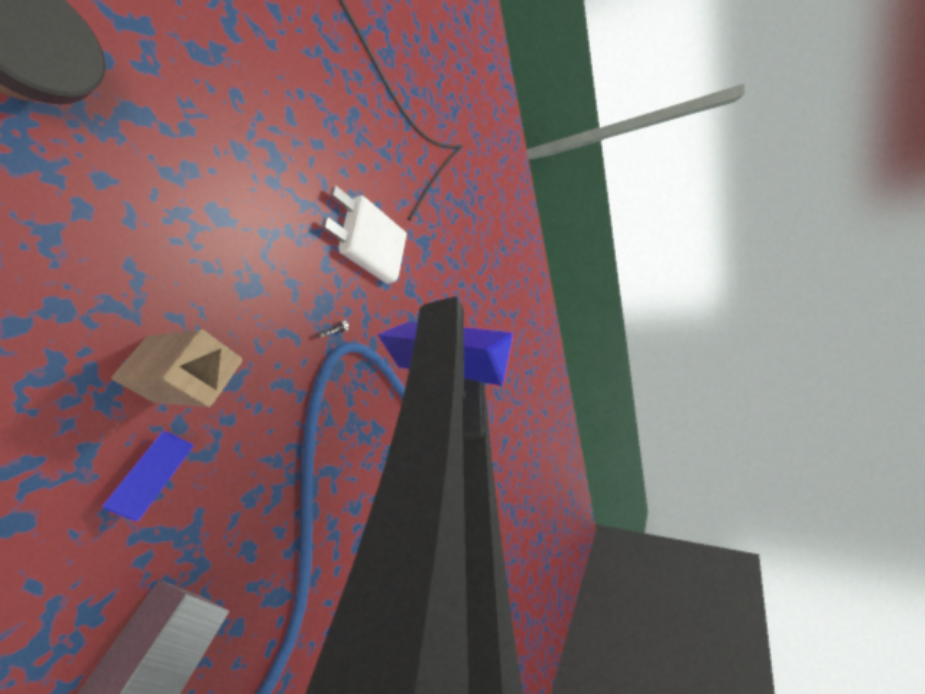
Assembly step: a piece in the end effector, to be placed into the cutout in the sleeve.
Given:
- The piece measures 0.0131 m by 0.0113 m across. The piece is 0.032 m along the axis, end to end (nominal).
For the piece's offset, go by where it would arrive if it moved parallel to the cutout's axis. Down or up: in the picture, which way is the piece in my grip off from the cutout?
up

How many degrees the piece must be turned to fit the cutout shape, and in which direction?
5° counterclockwise

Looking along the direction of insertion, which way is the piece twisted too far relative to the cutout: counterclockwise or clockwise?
clockwise

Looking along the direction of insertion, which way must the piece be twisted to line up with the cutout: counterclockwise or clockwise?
counterclockwise

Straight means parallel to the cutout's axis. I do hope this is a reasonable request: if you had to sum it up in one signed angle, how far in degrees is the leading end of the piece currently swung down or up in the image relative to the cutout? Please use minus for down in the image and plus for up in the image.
+9°

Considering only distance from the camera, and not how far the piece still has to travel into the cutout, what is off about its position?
It is too far from the camera

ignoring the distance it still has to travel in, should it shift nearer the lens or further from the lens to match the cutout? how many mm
nearer the lens, 4.7 mm
